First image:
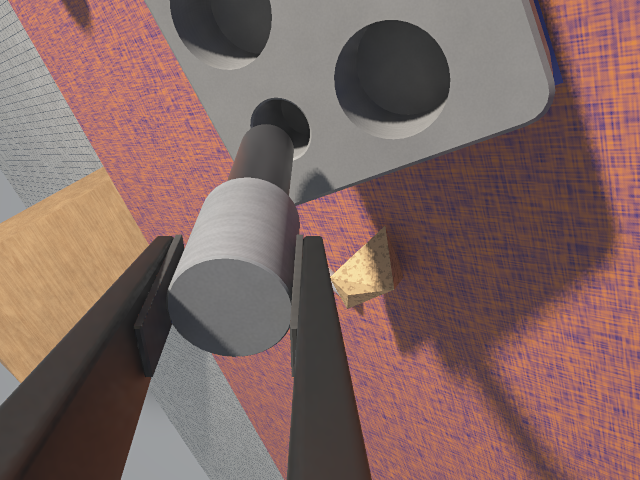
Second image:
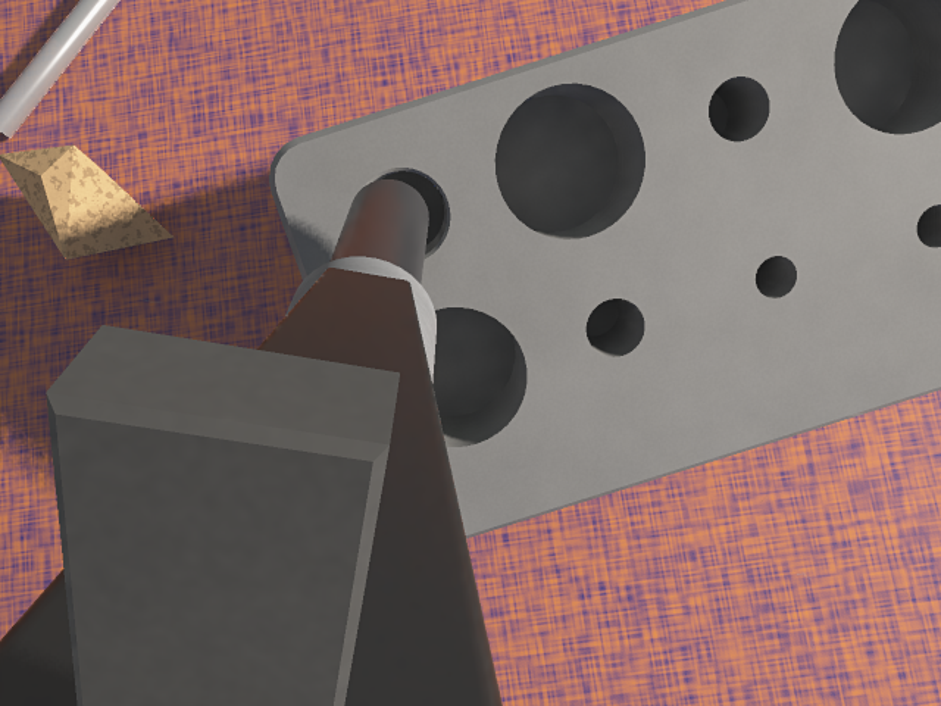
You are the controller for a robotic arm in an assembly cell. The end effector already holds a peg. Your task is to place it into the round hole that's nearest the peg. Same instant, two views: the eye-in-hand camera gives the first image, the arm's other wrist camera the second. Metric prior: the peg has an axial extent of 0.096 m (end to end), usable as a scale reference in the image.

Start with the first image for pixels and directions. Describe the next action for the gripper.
Tilt the peg's rear end 19° to the left, pivoting on its tip. Shift the peg 3 mm toward the top of the picture. Then slide it straight in.
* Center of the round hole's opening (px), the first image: (280, 130)
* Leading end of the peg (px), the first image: (267, 150)
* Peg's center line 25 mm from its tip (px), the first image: (260, 177)
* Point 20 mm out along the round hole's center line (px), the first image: (259, 148)
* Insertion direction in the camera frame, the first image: [0.32, -0.49, 0.81]
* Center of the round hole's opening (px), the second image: (402, 216)
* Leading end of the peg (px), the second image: (389, 217)
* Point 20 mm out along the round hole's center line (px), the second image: (400, 220)
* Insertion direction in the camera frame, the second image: [-0.06, -0.22, 0.97]
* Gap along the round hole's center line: 14 mm
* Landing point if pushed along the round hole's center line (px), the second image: (391, 215)
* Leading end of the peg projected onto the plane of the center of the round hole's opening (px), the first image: (281, 138)
